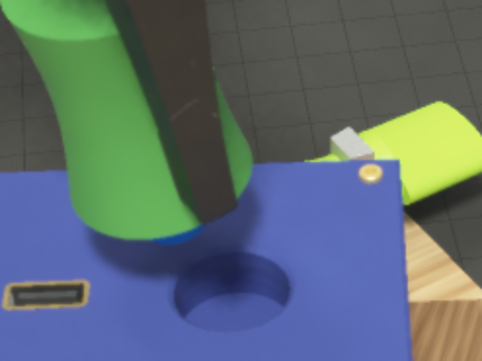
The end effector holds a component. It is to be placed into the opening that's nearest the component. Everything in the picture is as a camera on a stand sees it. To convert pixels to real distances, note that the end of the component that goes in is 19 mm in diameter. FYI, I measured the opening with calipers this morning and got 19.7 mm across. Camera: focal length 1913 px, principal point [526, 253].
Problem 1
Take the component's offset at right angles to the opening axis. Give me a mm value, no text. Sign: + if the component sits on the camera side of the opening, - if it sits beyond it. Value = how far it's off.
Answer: -7
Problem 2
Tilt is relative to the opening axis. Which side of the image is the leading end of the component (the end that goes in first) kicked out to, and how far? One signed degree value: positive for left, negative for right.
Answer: -7.1°
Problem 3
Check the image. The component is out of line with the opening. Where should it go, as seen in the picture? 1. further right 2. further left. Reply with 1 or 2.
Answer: 1
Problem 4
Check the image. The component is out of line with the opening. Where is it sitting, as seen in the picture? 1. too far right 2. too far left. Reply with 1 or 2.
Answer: 2
